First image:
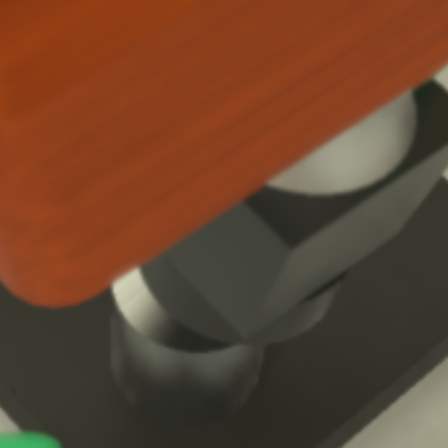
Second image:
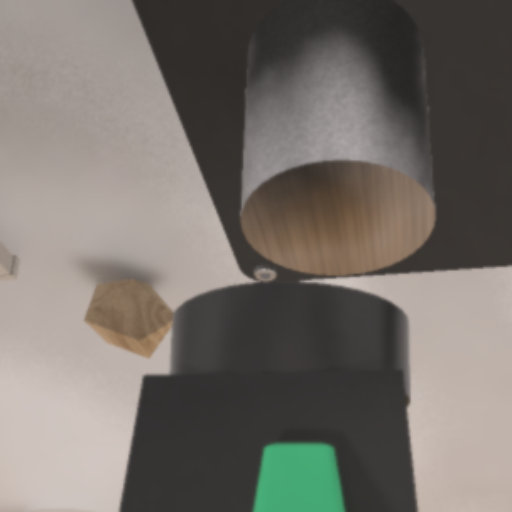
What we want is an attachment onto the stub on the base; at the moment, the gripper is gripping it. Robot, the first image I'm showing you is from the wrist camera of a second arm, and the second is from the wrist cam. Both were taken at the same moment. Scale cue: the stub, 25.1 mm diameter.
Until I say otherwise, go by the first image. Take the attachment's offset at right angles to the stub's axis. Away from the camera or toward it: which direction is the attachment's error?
Toward the camera.

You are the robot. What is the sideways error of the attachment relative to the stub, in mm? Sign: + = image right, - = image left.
+5.6 mm

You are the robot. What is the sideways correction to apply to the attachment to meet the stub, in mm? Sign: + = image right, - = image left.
-5.6 mm

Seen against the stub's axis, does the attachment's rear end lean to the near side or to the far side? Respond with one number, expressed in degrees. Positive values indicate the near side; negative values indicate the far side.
-6

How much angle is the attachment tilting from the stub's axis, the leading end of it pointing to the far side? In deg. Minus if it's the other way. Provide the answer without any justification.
-6

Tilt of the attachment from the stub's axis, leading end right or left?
Left

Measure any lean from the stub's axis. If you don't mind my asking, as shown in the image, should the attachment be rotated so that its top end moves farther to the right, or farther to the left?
Its top end should move 7° farther to the left.

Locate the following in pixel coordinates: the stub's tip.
x=195, y=278

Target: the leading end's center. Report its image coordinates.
x=236, y=257

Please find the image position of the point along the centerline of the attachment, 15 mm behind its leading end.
x=260, y=195

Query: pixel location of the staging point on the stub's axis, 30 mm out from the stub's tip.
x=208, y=172

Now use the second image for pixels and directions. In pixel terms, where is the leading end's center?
x=290, y=324

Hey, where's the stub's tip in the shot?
x=337, y=224

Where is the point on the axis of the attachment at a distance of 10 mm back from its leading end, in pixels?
x=289, y=402

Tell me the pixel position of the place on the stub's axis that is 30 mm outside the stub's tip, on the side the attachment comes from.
x=340, y=443

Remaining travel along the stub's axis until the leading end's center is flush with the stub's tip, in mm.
13.6 mm

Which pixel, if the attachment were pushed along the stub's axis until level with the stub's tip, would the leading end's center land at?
x=291, y=233

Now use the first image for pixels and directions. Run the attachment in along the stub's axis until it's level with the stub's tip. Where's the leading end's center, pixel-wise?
x=229, y=301
